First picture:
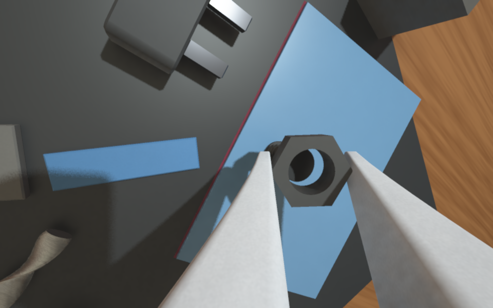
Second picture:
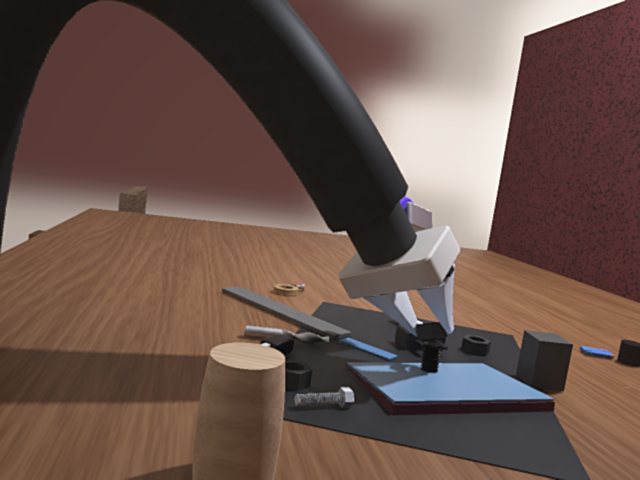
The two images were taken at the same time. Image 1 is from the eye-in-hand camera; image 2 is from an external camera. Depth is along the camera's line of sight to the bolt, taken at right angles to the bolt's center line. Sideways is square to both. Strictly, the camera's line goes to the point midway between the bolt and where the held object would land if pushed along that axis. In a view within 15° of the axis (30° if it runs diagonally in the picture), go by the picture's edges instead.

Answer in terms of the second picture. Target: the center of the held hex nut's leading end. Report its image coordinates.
(432, 338)
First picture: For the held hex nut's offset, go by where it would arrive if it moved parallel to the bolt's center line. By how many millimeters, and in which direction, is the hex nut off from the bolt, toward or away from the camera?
1 mm toward the camera
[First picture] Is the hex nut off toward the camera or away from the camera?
toward the camera
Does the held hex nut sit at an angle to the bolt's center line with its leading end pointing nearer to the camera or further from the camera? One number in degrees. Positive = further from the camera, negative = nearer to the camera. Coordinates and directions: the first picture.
17
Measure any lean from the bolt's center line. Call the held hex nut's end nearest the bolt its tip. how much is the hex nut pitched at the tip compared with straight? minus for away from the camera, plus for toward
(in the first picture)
-17°
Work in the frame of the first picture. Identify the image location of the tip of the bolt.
(299, 165)
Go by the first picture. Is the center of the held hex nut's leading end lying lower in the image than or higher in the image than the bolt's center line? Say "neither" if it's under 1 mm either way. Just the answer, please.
neither
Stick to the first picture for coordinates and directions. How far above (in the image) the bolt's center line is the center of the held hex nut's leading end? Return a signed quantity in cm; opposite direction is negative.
0.0
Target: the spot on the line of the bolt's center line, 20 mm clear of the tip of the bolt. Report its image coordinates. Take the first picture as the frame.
(327, 176)
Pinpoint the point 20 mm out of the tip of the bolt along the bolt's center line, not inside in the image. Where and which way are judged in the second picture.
(435, 321)
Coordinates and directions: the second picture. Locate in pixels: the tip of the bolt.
(432, 343)
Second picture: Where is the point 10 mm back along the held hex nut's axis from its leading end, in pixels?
(431, 326)
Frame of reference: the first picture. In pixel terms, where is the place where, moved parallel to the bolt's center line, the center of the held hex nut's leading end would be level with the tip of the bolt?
(297, 163)
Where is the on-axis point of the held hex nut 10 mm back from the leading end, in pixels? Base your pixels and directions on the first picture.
(309, 170)
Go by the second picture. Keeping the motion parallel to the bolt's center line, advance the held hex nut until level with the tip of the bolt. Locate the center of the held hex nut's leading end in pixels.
(431, 343)
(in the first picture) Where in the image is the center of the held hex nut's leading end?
(303, 165)
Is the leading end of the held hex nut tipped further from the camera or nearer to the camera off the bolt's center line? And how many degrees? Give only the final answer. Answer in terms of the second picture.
nearer, 12 degrees
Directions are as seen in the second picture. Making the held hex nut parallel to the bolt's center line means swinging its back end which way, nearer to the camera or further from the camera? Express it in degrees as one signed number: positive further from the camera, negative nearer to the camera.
-12
